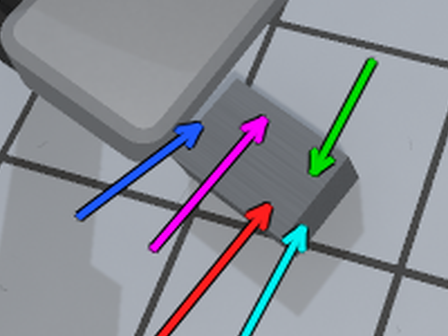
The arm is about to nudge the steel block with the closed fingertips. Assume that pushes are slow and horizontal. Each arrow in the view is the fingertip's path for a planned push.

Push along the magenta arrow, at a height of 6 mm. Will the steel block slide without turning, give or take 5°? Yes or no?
No
